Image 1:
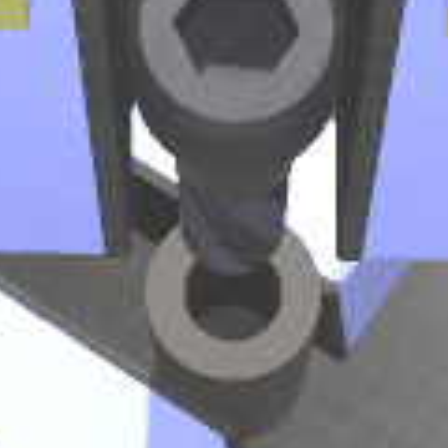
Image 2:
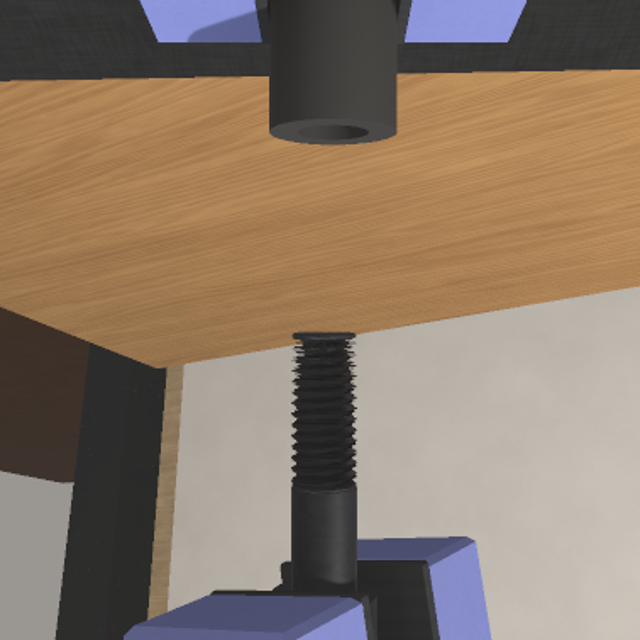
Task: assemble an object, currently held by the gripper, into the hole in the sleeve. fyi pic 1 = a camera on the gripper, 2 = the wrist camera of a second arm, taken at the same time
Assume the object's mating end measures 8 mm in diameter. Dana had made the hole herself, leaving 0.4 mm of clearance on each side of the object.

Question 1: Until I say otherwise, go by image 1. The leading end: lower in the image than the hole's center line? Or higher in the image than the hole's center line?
lower
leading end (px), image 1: [232, 225]
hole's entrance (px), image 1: [233, 292]
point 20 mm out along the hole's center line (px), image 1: [234, 226]
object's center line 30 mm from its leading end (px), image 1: [235, 76]
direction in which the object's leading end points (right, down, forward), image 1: [-0.02, 0.06, 1.00]
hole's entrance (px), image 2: [333, 132]
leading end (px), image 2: [324, 332]
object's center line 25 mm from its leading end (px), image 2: [324, 546]
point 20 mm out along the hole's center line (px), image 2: [333, 298]
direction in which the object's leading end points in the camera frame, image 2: [0.00, -1.00, 0.07]
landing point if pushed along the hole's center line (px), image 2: [324, 133]
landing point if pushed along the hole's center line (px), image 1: [230, 306]
